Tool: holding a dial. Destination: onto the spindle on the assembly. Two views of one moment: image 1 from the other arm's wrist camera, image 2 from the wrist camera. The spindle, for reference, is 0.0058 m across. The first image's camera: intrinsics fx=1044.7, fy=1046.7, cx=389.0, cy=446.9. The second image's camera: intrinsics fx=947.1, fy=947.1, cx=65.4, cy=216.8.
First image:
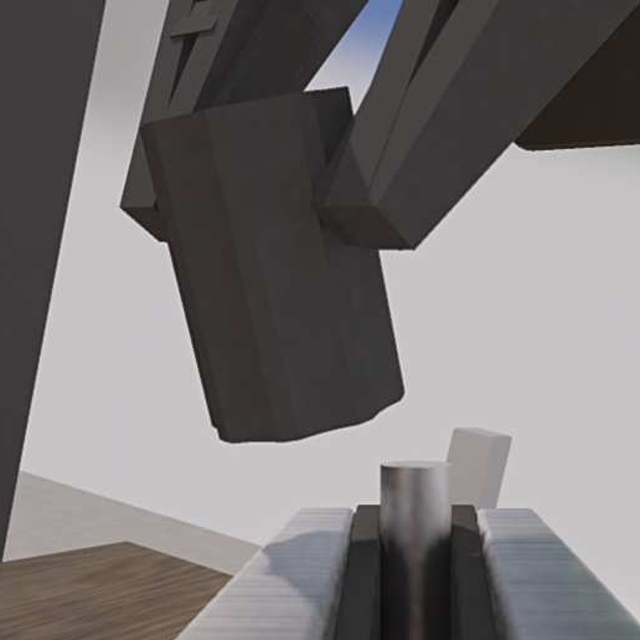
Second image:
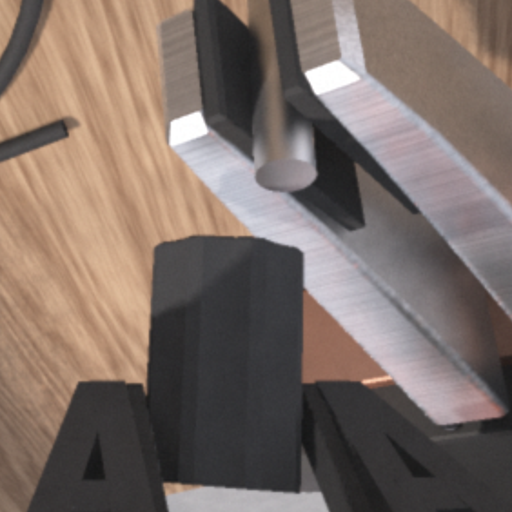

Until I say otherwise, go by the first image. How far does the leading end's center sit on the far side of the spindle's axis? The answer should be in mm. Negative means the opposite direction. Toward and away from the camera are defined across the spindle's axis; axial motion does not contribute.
-3.3
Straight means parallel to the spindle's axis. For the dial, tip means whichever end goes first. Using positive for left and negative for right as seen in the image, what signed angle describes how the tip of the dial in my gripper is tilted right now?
-10.7°
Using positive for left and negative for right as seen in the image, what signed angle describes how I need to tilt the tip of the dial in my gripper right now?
10.7°
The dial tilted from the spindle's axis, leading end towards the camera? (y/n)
No
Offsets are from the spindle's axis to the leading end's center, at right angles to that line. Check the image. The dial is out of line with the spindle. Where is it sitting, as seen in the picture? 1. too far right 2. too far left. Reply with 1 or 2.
2
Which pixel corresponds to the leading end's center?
(308, 412)
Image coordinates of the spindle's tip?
(415, 464)
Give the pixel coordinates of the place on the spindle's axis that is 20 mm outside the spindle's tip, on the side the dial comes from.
(416, 212)
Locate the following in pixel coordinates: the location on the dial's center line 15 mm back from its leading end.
(266, 217)
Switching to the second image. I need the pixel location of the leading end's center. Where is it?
(228, 252)
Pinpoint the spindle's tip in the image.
(285, 175)
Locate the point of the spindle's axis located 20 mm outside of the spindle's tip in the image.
(297, 372)
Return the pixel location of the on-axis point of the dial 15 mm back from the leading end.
(222, 403)
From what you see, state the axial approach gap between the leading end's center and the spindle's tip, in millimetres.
4.3
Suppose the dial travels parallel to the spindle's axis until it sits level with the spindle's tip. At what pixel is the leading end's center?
(227, 215)
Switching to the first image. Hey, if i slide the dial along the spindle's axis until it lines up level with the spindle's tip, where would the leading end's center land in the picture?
(309, 468)
